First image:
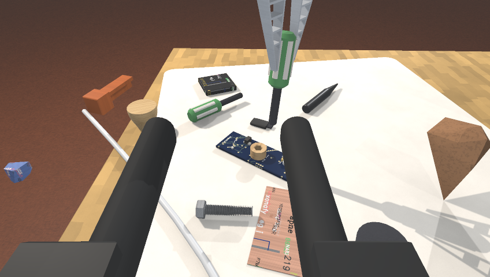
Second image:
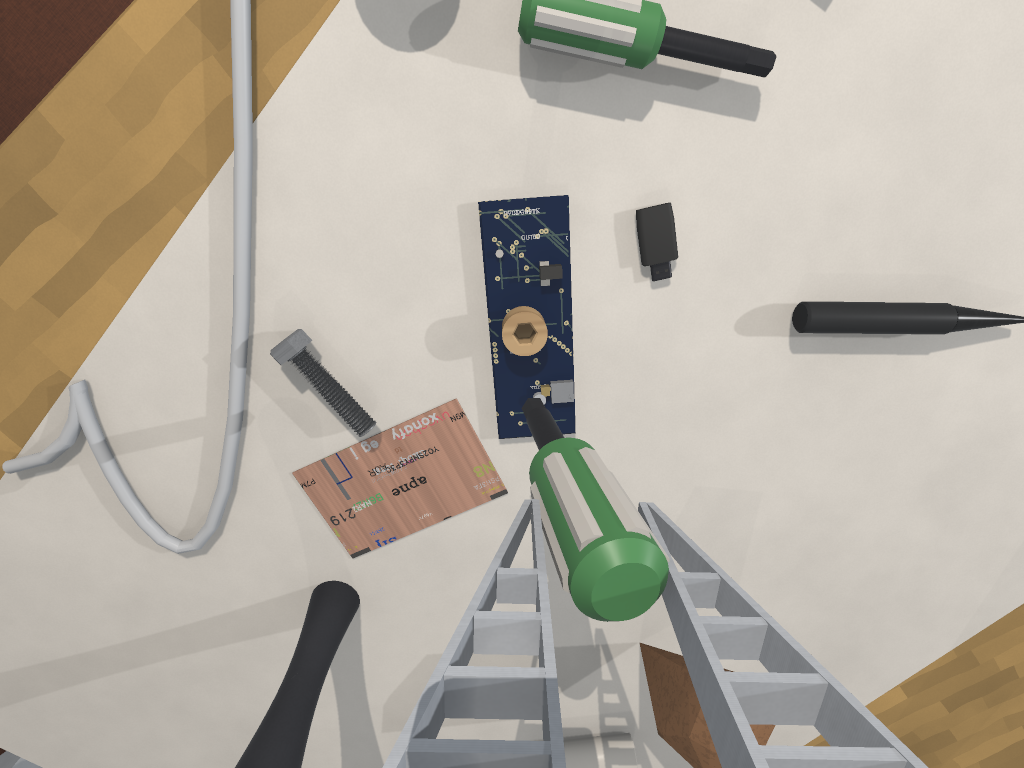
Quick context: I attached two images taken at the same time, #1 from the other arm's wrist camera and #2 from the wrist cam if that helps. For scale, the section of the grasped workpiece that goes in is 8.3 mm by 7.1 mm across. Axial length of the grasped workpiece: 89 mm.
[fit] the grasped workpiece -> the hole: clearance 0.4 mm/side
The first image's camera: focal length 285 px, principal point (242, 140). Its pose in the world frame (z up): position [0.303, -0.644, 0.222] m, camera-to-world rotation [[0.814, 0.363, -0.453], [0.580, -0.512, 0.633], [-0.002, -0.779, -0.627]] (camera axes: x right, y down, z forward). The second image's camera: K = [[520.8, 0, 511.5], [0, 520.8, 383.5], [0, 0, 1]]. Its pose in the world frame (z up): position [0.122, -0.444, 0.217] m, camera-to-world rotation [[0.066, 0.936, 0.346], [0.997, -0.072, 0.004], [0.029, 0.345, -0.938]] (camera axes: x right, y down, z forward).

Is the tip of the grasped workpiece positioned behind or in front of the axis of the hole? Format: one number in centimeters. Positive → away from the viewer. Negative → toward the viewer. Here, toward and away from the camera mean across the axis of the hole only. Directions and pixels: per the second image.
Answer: 1.51
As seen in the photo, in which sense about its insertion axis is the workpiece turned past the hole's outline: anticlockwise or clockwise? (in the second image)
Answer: clockwise
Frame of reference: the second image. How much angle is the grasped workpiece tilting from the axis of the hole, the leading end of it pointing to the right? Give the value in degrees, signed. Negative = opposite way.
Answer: -6.9
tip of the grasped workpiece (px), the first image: (272, 123)
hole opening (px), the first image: (258, 147)
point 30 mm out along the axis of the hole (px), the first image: (259, 125)
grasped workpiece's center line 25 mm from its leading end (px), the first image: (275, 101)
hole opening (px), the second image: (524, 334)
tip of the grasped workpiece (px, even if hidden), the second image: (533, 407)
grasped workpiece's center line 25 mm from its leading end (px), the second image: (549, 439)
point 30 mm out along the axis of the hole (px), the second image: (529, 356)
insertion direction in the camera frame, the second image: [-0.03, -0.34, 0.94]
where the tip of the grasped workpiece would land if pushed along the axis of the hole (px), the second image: (526, 370)
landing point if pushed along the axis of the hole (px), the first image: (270, 152)
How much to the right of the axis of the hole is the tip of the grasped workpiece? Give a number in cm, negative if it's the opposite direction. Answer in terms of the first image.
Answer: 1.32
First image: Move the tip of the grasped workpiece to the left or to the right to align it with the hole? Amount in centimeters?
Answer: 1.32 cm left
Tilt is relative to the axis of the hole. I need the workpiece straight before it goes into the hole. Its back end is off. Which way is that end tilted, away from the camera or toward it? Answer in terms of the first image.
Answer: Away from the camera.
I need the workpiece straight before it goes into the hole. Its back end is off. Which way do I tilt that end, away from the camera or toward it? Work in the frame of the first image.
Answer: Toward the camera.
